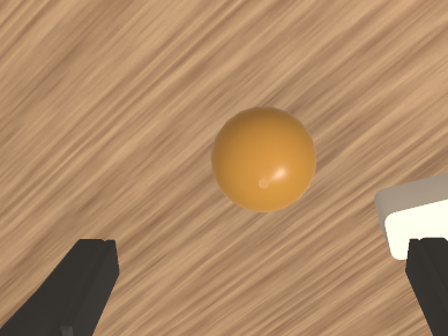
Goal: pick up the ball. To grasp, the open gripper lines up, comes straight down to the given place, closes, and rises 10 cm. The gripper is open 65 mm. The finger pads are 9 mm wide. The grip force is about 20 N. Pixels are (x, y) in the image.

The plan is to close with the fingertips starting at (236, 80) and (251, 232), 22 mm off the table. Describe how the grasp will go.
It's held firmly, and lifts cleanly.
